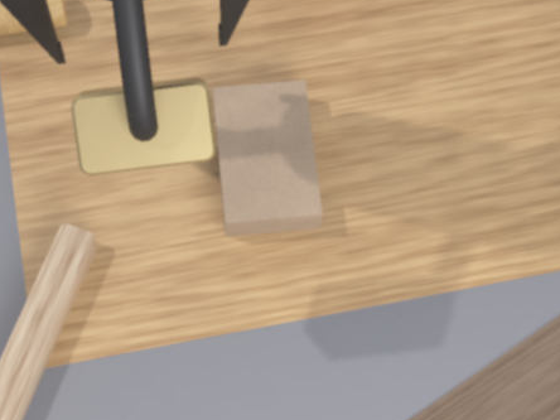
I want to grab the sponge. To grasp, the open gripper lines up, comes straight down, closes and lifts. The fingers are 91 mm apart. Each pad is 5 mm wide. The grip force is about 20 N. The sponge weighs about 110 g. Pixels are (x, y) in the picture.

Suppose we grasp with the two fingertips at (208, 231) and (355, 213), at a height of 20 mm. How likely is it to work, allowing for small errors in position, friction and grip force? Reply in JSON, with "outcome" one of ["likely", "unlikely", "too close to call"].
{"outcome": "too close to call"}
